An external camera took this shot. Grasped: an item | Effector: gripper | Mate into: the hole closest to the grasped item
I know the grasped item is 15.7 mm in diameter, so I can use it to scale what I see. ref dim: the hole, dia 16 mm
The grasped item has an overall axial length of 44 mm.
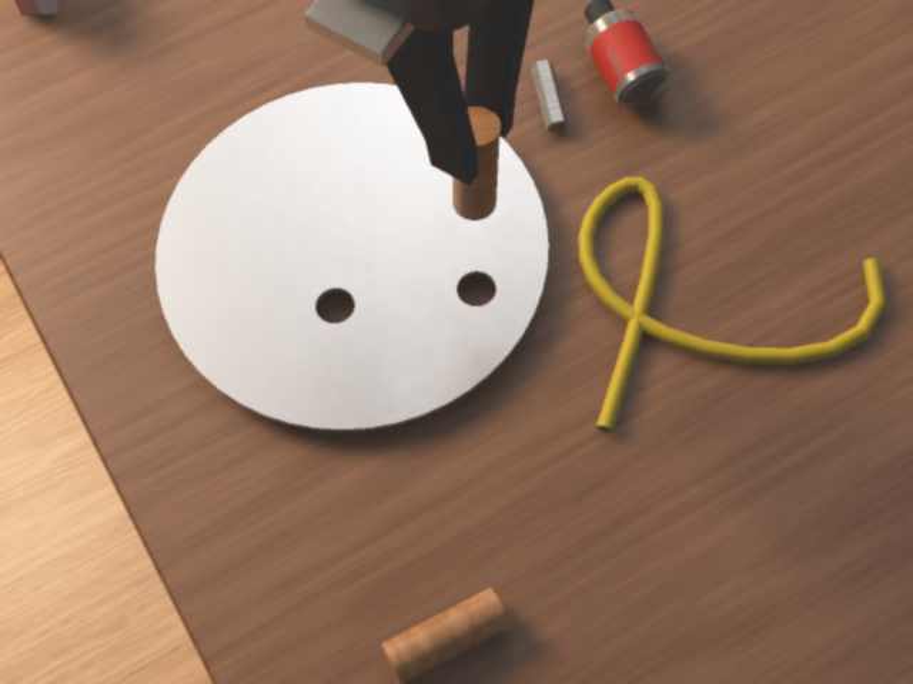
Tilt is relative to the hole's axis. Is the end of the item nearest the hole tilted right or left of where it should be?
left

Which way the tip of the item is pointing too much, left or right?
It points too much to the left.

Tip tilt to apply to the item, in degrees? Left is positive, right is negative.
-2°

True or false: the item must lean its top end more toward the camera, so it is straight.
True

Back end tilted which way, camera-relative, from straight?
Away from the camera.
